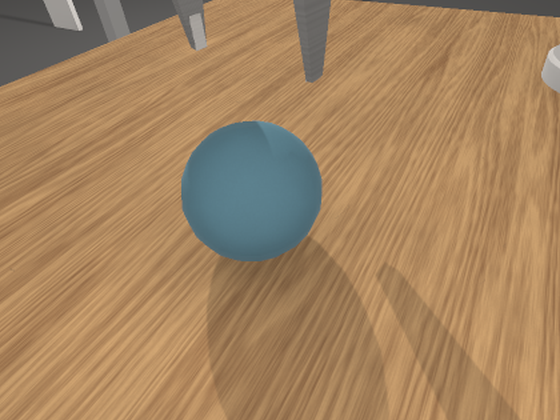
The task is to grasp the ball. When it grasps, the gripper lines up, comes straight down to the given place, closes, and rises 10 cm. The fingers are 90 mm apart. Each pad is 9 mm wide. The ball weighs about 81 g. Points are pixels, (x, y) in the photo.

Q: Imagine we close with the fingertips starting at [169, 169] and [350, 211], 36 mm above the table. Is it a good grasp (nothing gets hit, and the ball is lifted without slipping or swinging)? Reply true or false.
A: true
